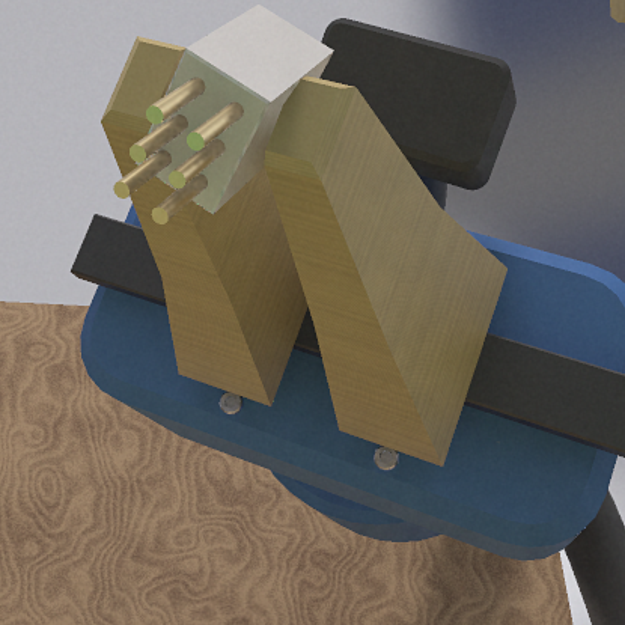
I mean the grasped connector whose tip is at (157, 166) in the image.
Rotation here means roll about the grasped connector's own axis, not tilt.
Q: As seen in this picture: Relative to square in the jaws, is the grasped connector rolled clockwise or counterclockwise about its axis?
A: Clockwise
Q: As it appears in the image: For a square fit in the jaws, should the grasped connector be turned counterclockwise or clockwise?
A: Counterclockwise
